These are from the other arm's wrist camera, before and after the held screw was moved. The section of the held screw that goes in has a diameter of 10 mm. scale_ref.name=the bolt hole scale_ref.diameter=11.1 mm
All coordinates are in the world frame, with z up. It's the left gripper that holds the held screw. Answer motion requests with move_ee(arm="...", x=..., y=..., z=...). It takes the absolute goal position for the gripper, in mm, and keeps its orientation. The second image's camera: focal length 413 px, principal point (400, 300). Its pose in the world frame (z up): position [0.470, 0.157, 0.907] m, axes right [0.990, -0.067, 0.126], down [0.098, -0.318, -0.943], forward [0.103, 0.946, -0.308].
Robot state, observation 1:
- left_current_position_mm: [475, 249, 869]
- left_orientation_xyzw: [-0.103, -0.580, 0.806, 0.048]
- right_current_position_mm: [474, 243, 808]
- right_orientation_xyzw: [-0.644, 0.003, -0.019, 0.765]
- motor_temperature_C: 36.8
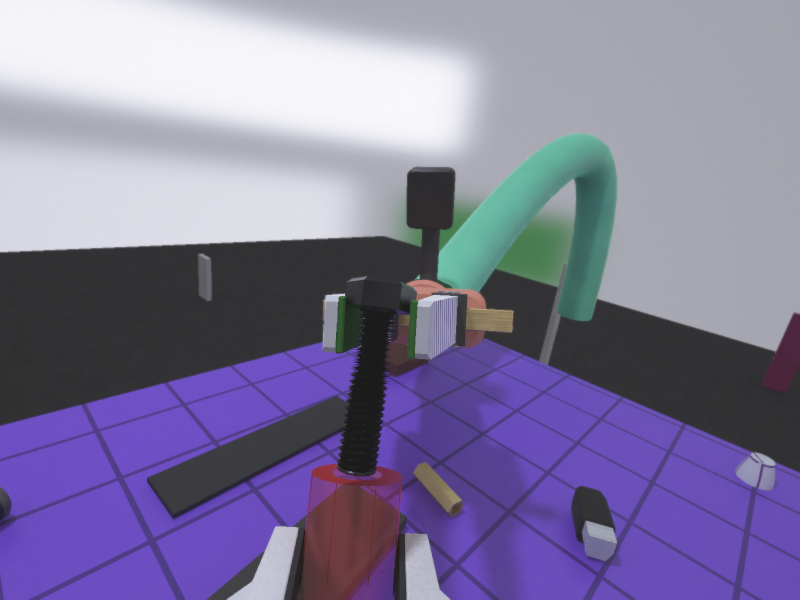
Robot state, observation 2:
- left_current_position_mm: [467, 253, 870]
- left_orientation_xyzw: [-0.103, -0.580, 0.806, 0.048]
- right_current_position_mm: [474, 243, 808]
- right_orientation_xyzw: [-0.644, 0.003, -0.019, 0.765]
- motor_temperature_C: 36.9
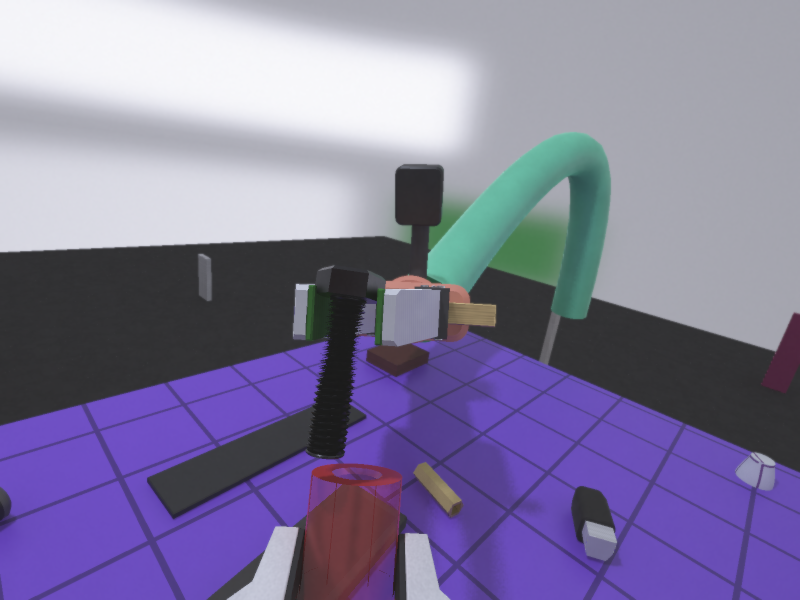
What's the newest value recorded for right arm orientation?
[-0.644, 0.003, -0.019, 0.765]
